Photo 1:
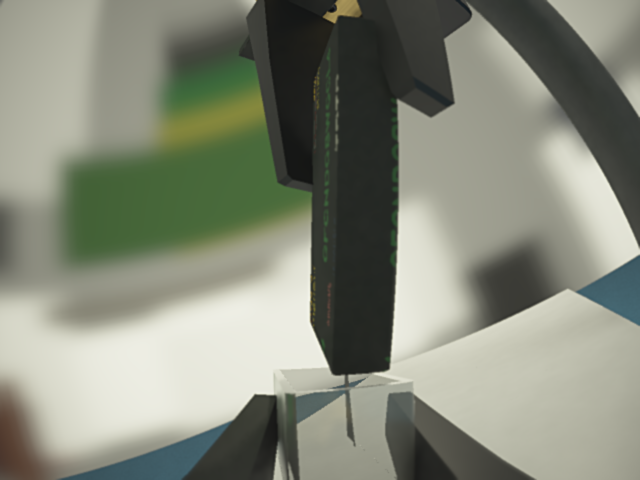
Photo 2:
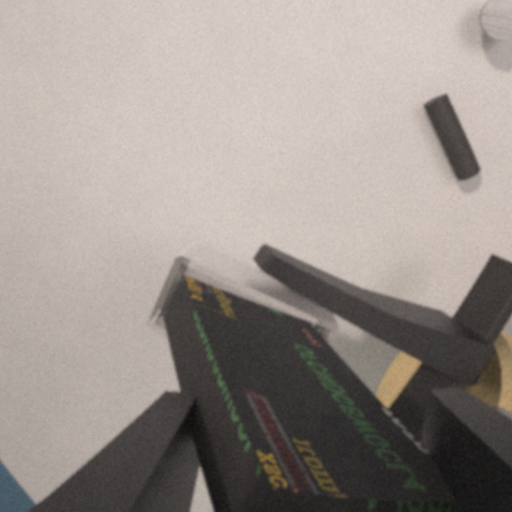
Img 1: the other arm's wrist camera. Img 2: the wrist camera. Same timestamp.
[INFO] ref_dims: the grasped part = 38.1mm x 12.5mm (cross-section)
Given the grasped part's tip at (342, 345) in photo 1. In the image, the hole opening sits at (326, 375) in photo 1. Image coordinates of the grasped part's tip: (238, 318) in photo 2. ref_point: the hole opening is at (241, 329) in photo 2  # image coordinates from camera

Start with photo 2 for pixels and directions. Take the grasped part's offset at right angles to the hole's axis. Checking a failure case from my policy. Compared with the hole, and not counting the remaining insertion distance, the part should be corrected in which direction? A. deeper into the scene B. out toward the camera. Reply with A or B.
A

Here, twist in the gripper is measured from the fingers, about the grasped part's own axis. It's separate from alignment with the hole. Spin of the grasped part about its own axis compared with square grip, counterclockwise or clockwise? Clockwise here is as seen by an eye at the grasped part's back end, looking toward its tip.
clockwise

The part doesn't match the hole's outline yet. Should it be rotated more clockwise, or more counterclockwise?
It should be rotated more counterclockwise.

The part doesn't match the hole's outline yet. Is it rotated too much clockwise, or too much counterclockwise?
It's rotated too much clockwise.

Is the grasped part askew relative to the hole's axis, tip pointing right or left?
left

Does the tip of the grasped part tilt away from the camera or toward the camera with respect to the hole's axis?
toward

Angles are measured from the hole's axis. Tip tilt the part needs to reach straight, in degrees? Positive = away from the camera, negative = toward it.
+3°

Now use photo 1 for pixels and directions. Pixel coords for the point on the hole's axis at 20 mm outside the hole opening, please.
(322, 296)

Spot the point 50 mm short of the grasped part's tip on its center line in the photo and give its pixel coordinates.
(347, 148)

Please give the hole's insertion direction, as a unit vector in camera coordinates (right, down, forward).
[0.04, 0.95, -0.30]

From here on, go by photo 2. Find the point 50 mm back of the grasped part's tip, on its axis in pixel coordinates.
(303, 431)

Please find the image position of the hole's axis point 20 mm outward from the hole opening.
(234, 355)

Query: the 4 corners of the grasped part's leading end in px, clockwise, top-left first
(184, 277), (303, 321), (286, 353), (167, 312)

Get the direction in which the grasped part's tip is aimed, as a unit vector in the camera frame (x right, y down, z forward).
[-0.31, -0.11, 0.94]

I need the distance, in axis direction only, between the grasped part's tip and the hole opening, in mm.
7 mm

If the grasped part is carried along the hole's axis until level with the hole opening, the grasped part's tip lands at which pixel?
(240, 310)

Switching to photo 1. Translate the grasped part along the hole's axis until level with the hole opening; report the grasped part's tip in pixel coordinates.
(343, 373)
